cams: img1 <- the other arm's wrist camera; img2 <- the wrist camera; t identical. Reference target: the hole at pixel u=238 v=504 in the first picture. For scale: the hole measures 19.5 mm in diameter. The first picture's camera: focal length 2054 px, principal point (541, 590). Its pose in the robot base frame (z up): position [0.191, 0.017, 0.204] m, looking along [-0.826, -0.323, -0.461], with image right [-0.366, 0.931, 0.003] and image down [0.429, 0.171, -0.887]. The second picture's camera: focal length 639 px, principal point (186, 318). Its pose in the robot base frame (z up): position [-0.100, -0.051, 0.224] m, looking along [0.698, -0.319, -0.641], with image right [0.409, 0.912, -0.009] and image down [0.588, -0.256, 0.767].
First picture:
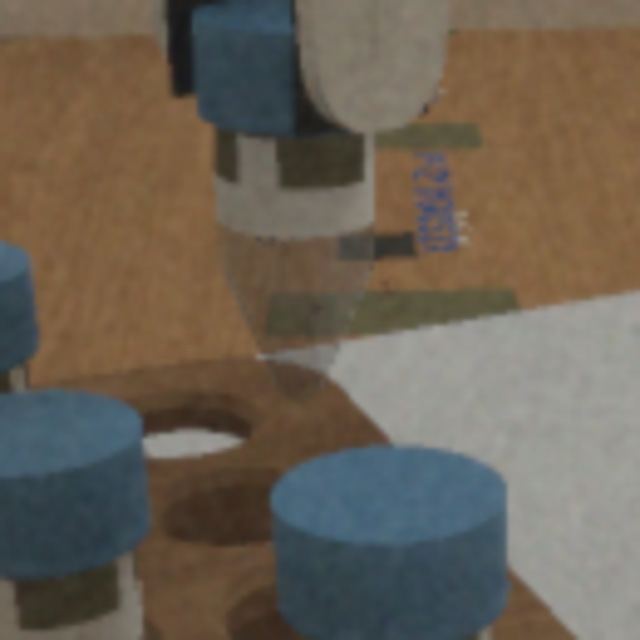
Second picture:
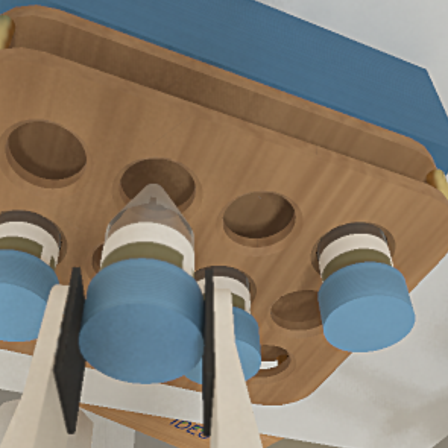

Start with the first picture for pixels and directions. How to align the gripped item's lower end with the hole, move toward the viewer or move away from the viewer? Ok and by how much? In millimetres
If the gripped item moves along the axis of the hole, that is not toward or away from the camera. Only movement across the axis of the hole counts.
6.1 mm toward
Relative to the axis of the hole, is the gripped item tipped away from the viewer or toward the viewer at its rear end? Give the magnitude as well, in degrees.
2° away
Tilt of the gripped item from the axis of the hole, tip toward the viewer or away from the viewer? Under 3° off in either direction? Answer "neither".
neither
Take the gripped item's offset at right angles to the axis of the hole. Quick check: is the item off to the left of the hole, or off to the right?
It's off to the right.
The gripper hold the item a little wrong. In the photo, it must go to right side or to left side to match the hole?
Left side
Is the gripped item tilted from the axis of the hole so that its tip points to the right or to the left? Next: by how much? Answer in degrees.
2° left
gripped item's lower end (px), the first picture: (299, 393)
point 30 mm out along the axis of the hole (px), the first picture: (221, 271)
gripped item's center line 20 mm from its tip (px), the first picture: (296, 235)
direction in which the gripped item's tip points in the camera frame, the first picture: [-0.03, 0.90, 0.43]
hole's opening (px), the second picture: (157, 194)
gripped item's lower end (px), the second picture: (153, 192)
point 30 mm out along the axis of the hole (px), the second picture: (152, 281)
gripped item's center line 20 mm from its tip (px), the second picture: (149, 250)
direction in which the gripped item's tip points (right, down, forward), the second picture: [0.01, -0.74, 0.67]
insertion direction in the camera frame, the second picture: [0.01, -0.77, 0.64]
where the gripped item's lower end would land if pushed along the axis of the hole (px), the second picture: (155, 160)
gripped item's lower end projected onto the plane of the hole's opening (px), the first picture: (304, 480)
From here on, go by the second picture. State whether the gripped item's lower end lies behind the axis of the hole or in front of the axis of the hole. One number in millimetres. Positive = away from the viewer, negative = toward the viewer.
-10.3
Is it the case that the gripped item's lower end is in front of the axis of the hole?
yes
